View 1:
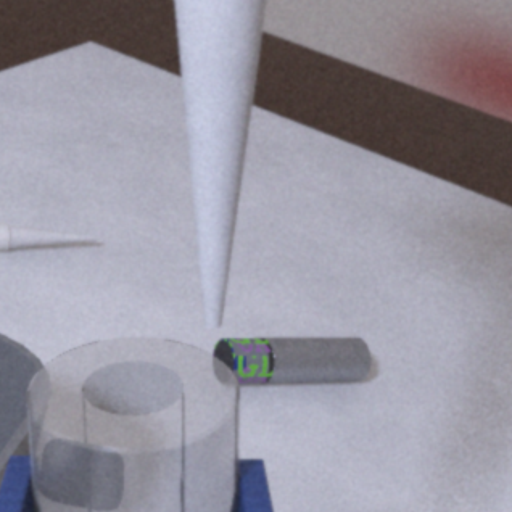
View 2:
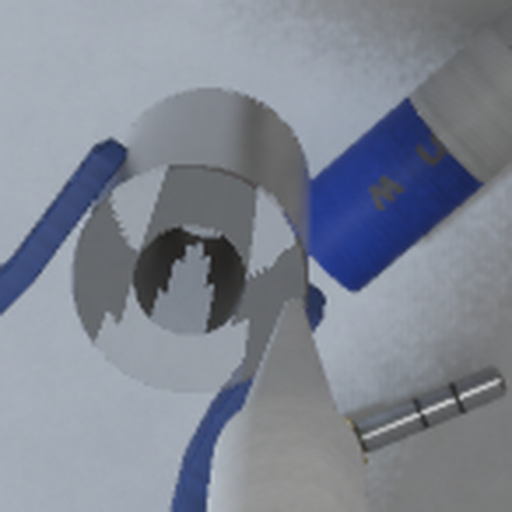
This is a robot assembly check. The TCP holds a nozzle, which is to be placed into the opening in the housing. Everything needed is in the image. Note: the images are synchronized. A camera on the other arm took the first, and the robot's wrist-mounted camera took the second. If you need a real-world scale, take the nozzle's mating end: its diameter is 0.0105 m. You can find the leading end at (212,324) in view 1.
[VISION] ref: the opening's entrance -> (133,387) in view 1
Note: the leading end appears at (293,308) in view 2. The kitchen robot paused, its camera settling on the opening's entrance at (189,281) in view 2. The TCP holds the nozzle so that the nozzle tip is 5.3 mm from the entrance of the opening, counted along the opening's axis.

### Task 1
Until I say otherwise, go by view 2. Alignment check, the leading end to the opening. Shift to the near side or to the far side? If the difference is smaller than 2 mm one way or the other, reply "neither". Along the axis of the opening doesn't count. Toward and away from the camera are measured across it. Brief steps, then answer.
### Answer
View 2: leading end at (293,308), opening at (189,281)
View 1: leading end at (212,324), opening at (133,387)
Let g be the gap along the axis, d the offset away from view 2's camera, and s the offset to the right in view 2
s ≈ 11.1 mm
In view 2 it looks 0.5 mm out along the axis: 0.27 g + 0.96 d - 0.09 s = 0.5
In view 1 it looks 7.2 mm out along the axis: 0.85 g - 0.46 d + 0.24 s = 7.2
Solving: g = 5.4 mm, d = 0.1 mm
Answer: neither
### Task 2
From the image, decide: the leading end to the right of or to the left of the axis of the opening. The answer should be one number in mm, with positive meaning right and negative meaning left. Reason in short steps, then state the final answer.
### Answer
Leading end at (293,308), opening at (189,281)
Gap along the axis ≈ 5.3 mm
Pushed straight in, it lands at (294,294)
Its miss has a component of 105.0 px right
Scale that way ≈ 9.48 px/mm
Offset = 105.0 / 9.48 = 11.1 mm
Answer: 11.1
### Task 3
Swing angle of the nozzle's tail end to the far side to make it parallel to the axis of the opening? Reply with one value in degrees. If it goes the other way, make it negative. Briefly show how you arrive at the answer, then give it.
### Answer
If it were straight, the nozzle would be seen about 16° from end-on
It's seen about 17° from end-on
Its tail end leans 17 - 16 = 1° to the far side, so its leading end points to the near side
Answer: -1
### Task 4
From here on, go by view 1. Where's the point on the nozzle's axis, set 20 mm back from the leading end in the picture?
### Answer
(216,169)
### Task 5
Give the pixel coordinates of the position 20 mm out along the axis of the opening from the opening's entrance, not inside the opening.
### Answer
(129,230)
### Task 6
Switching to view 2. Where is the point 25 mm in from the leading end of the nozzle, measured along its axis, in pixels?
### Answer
(290,389)
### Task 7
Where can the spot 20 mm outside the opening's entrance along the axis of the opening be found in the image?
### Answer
(177,335)
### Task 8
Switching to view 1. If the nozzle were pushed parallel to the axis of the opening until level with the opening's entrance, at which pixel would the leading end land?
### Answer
(212,362)
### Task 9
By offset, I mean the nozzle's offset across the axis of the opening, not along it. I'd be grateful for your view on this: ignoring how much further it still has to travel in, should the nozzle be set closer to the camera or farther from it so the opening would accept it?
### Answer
closer
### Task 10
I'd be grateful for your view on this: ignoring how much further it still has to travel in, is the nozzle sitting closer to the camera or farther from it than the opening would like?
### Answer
farther
